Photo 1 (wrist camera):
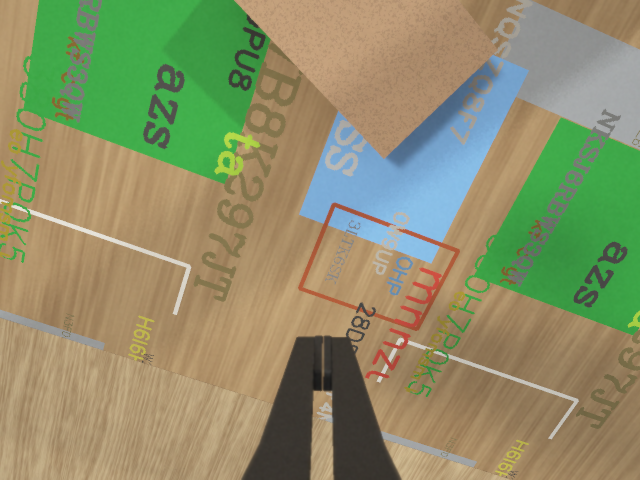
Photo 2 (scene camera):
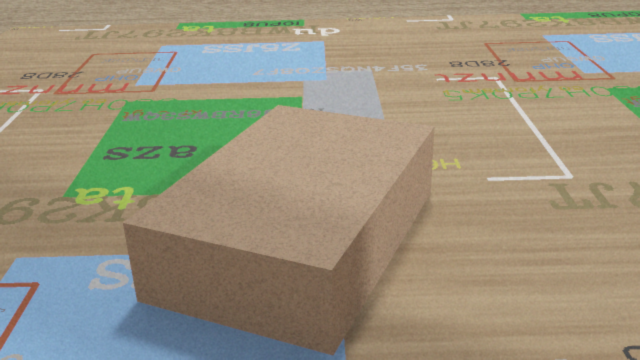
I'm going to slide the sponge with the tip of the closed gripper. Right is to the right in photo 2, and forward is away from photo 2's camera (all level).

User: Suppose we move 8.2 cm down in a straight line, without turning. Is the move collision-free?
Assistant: Yes.
